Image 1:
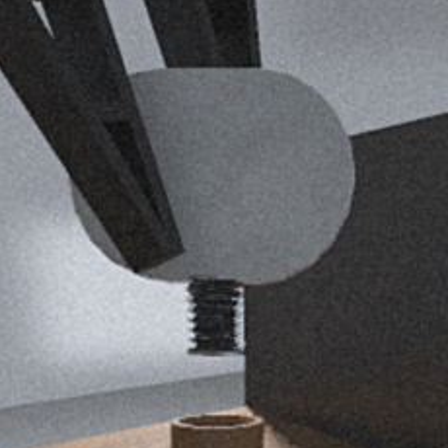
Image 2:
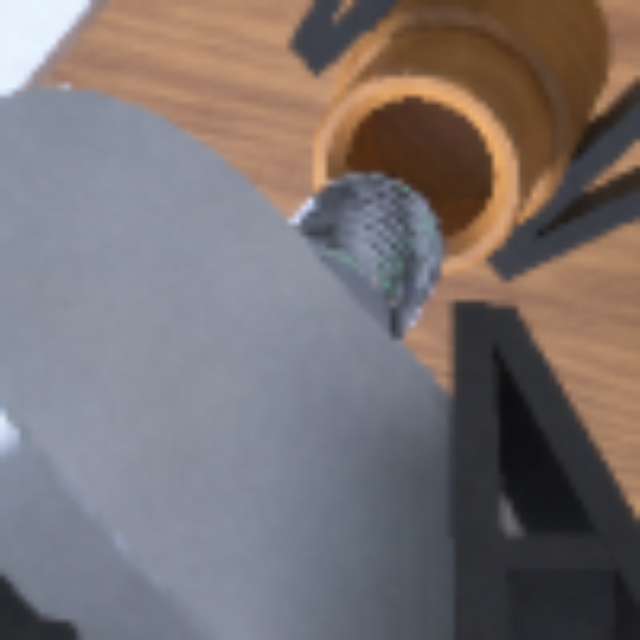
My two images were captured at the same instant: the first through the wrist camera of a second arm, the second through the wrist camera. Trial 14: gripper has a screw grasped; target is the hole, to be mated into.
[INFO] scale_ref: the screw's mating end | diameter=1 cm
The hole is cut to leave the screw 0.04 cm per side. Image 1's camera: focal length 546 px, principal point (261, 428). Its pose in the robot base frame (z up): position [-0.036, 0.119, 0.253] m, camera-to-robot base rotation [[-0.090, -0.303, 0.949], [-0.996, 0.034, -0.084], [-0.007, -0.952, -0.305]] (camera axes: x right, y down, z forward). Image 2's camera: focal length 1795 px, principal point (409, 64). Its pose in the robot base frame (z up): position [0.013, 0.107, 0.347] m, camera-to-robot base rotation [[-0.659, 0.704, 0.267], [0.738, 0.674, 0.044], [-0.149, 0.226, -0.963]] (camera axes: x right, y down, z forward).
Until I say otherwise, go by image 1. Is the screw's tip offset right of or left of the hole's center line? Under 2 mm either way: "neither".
neither
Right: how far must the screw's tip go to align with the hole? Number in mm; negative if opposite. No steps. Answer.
0.2
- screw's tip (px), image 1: (215, 354)
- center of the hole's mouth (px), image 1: (217, 420)
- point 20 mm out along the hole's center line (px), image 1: (215, 297)
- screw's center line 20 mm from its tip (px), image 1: (213, 227)
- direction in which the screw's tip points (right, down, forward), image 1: [0.00, 0.99, 0.17]
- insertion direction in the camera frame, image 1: [0.00, 0.99, 0.17]
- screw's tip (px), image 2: (373, 240)
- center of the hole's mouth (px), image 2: (416, 175)
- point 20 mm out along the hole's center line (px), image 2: (334, 294)
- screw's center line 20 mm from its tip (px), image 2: (275, 384)
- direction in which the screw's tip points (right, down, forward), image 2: [0.25, -0.31, 0.92]
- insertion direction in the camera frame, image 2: [0.25, -0.31, 0.92]
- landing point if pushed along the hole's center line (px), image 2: (415, 179)
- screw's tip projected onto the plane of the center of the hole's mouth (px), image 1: (216, 420)
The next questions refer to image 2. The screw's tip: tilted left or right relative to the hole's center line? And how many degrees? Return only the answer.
0 degrees
